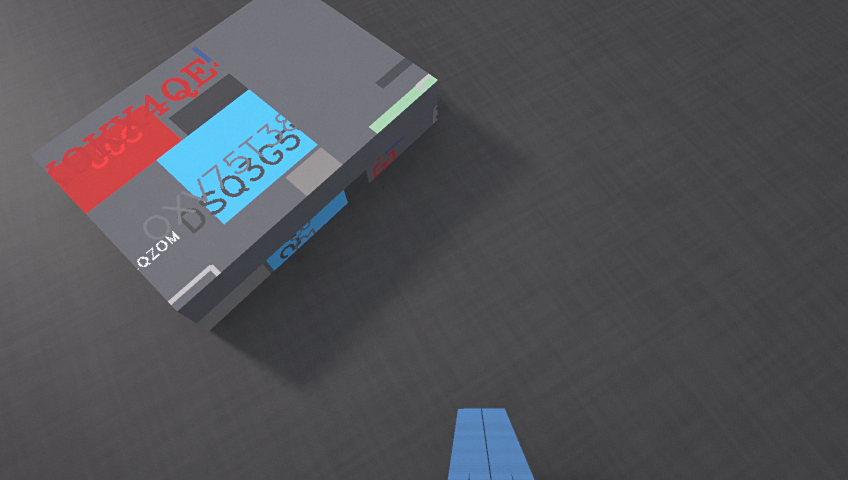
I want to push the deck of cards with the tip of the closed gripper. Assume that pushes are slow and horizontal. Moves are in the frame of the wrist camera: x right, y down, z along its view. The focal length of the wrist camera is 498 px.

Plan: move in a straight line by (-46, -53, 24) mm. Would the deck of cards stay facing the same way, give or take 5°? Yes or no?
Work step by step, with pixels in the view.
The push goes from (480, 416) to (282, 167).
In the view, it goes mostly up.
The center of mass is at (251, 136). Projected to the push's height, it's at (247, 127).
The push's line passes through the center of mass.
Pushing up, through the center of mass, slides it with almost no turn.
Answer: Yes

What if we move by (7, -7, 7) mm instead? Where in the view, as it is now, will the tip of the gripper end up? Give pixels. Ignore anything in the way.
(509, 371)

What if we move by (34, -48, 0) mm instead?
(652, 171)
